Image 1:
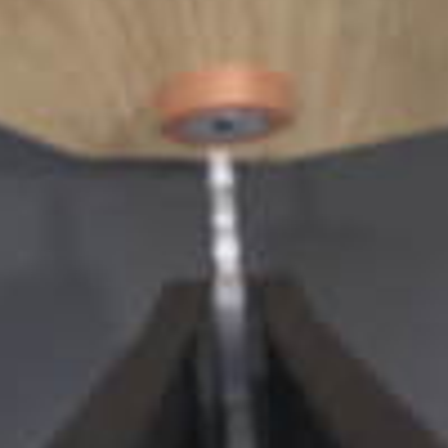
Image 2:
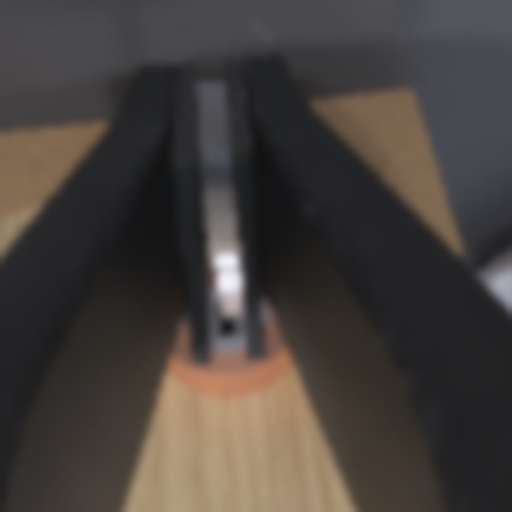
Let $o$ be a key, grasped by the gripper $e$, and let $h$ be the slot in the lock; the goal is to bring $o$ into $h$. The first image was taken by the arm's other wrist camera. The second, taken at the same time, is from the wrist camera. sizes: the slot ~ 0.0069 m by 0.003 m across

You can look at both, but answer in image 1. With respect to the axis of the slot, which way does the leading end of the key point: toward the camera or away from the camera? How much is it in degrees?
away, 1°
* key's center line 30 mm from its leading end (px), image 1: (234,353)
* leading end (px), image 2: (232,308)
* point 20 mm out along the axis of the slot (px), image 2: (217,227)
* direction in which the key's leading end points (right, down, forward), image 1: [-0.08, -0.96, 0.26]
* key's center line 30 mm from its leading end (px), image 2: (218,162)
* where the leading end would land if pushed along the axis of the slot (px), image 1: (217,122)
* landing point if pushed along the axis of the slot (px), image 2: (234,329)
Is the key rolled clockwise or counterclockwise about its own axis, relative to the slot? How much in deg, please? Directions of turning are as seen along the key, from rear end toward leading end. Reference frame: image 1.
Unclear from this view: somewhere between 16° clockwise and 19° counterclockwise. A closer look or another angle would help.
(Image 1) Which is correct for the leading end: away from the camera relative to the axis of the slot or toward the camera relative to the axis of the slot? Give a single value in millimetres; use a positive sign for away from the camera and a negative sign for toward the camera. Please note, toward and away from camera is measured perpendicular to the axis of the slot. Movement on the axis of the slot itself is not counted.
-2.0
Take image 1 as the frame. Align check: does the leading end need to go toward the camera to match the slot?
no
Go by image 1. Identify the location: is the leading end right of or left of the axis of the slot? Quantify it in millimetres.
left, 0.9 mm
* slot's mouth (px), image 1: (223,126)
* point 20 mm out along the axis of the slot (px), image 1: (233,255)
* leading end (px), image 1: (219,152)
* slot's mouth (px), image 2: (227,318)
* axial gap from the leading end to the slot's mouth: 4.7 mm
